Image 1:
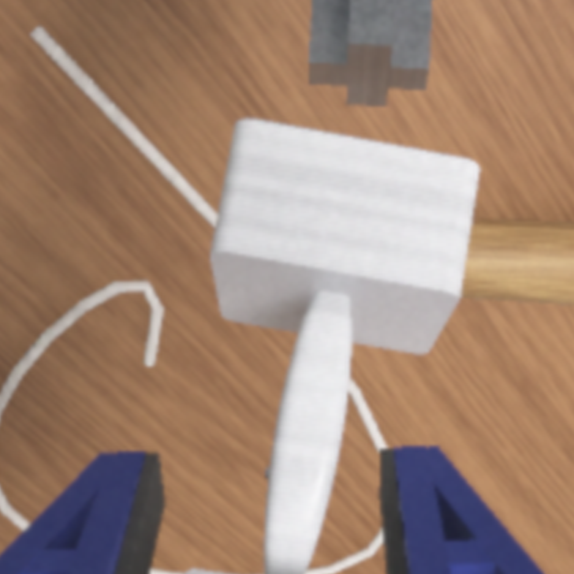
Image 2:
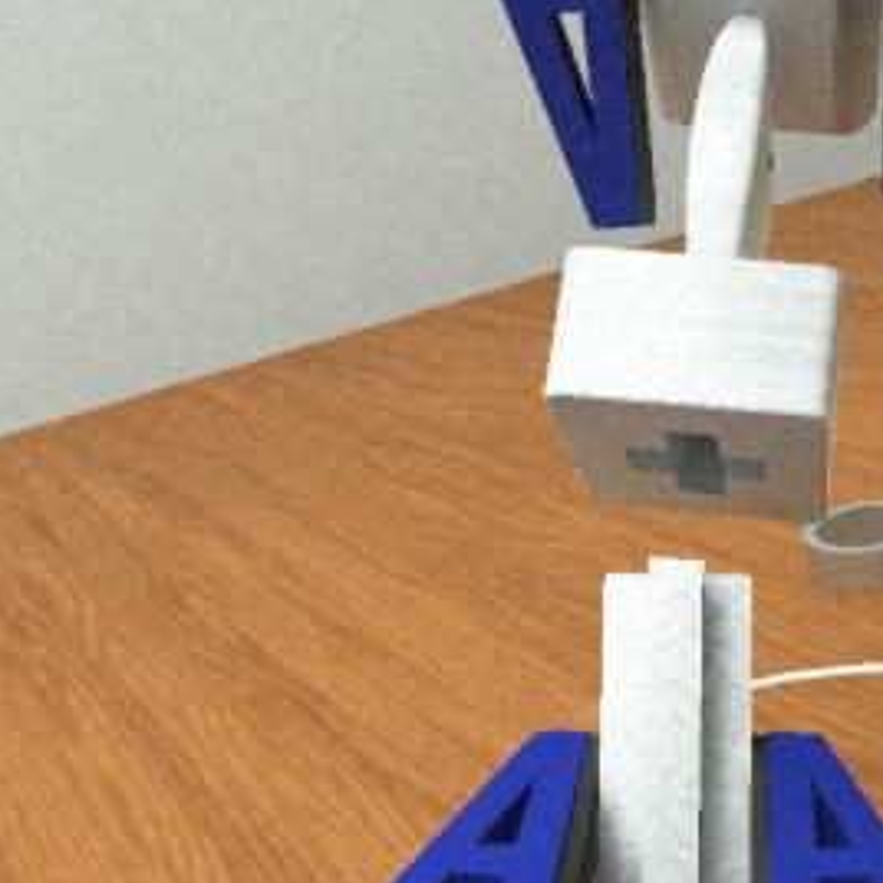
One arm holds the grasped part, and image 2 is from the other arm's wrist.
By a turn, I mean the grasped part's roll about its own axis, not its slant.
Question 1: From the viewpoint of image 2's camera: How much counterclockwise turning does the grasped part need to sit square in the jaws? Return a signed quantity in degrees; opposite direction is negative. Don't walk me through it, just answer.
-3
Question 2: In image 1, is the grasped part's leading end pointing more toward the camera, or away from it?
Away
